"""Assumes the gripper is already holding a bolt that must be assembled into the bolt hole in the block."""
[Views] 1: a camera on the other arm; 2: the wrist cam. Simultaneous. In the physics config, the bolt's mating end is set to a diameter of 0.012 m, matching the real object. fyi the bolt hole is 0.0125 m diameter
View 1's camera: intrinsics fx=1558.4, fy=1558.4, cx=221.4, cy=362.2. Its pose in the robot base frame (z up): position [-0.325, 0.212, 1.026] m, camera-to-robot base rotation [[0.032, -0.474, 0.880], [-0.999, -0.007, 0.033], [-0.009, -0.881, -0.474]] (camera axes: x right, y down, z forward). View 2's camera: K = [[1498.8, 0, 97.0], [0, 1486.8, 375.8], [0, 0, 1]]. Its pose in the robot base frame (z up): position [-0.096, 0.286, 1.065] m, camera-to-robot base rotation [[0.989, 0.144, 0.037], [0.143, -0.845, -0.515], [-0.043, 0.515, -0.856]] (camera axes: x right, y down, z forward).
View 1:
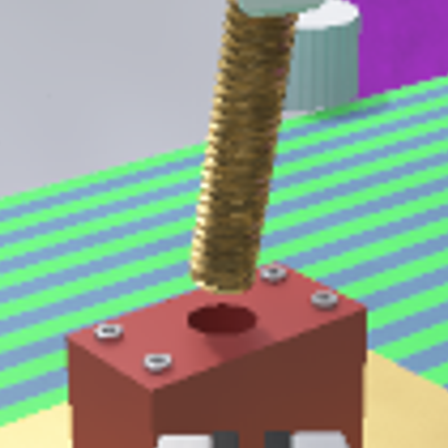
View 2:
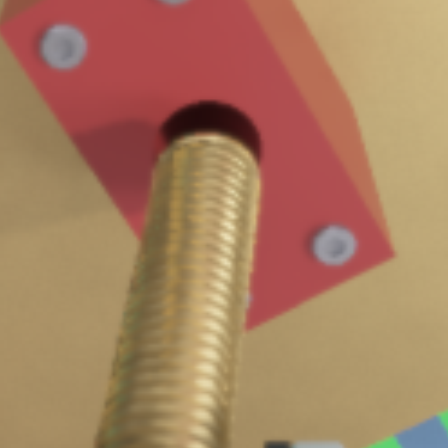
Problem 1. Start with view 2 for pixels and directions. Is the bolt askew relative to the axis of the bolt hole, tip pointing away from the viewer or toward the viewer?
Toward

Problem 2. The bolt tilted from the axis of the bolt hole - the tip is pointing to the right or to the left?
Right

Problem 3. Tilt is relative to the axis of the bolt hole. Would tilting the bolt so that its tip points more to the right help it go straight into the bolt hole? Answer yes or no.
no

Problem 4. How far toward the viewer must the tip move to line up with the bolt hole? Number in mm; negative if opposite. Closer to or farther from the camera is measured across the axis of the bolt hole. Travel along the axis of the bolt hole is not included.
-0.1
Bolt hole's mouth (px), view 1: (222, 319)
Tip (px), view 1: (221, 279)
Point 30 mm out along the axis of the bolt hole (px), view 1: (220, 158)
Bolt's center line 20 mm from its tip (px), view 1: (237, 175)
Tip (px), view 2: (207, 178)
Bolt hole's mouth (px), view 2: (207, 151)
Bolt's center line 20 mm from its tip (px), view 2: (190, 280)
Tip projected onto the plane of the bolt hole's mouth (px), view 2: (206, 151)
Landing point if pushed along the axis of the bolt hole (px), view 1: (221, 319)

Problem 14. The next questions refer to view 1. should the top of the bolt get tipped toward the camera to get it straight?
no

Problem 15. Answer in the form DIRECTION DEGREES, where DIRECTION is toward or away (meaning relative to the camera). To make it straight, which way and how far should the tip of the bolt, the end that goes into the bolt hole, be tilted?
toward 5
